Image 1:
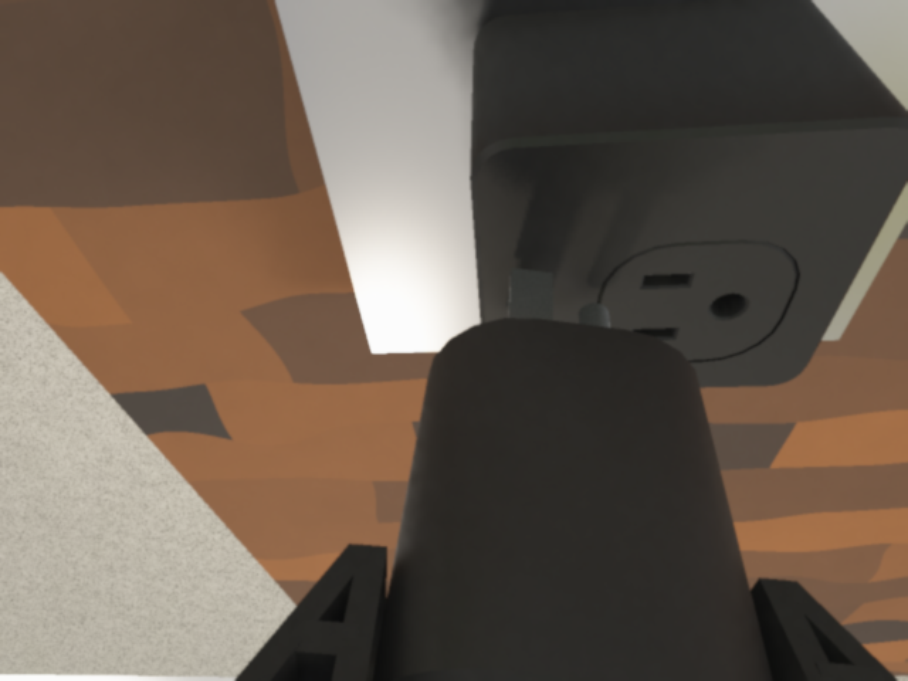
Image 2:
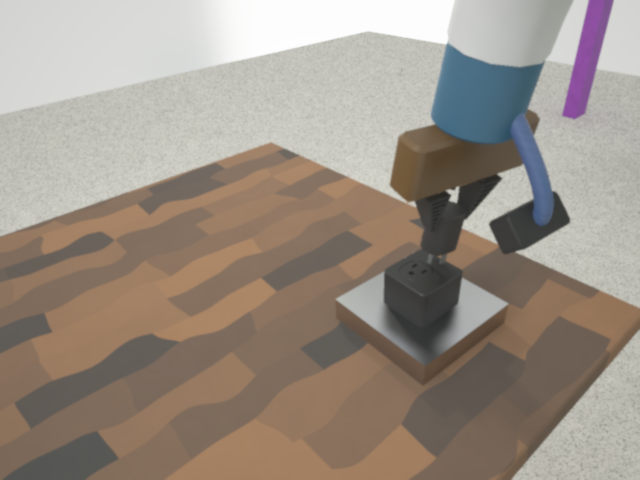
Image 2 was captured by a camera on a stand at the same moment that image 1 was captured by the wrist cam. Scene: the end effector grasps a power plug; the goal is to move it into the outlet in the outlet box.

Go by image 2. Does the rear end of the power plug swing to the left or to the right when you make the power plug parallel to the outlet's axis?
left

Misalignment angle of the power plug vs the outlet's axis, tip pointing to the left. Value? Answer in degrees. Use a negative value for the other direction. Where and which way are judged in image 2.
7

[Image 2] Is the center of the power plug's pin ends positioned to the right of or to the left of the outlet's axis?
right

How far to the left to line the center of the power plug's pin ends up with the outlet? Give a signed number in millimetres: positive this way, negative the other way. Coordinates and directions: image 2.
16.9

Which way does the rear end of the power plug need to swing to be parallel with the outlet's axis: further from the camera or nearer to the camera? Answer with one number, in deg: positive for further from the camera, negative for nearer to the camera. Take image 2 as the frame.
1

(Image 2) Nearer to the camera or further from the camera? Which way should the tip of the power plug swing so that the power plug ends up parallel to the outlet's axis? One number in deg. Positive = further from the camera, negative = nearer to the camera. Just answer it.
-1

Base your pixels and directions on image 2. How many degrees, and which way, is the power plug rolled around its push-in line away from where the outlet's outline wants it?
8° clockwise.

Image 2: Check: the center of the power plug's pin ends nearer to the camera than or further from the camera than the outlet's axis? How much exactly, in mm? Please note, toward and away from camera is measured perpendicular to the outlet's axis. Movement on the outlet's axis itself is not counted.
15.3 mm further
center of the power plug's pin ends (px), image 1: (556, 307)
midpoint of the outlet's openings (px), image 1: (691, 308)
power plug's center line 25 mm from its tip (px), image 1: (559, 429)
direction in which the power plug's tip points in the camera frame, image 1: [0.11, -0.67, 0.73]
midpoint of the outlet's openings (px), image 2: (415, 270)
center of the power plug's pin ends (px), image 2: (434, 261)
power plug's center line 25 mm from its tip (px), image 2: (439, 241)
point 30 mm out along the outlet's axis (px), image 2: (417, 245)
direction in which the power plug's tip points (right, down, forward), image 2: [-0.08, 0.81, 0.59]
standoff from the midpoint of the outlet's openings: 2.5 mm
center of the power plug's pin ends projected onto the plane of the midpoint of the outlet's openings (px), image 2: (433, 263)
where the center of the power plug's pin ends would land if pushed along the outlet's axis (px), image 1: (555, 296)
